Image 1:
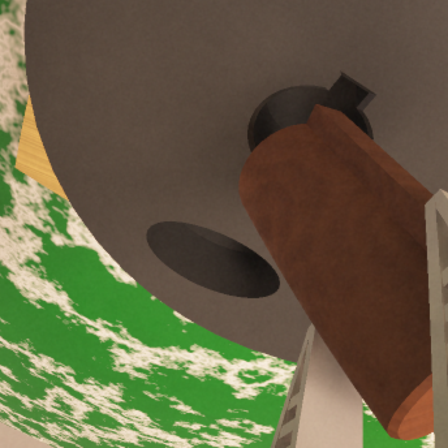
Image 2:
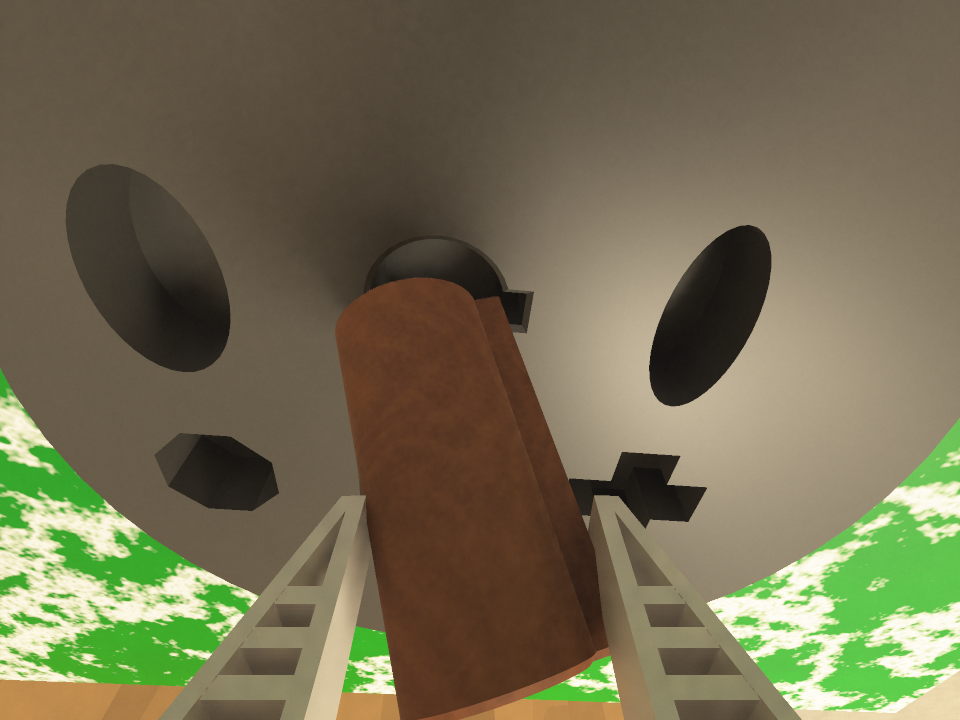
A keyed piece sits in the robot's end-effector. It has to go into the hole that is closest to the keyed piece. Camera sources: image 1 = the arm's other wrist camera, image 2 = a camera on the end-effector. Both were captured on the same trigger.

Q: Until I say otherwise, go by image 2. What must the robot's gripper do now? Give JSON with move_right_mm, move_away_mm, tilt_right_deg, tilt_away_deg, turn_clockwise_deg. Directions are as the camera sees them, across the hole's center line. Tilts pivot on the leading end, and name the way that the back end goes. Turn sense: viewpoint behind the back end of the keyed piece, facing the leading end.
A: {"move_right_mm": 4.3, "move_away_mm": -0.3, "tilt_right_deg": -22, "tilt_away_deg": -21, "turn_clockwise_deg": 5}

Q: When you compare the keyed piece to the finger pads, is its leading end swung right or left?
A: left
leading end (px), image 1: (293, 174)
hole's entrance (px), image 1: (309, 141)
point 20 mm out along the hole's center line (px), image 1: (300, 213)
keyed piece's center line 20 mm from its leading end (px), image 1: (344, 241)
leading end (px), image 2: (406, 321)
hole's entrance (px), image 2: (436, 305)
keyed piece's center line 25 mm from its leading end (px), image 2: (445, 470)
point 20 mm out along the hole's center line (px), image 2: (425, 378)
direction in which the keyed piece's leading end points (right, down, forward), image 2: [-0.28, -0.84, 0.47]
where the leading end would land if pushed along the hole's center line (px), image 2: (411, 301)
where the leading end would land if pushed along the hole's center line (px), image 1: (296, 154)
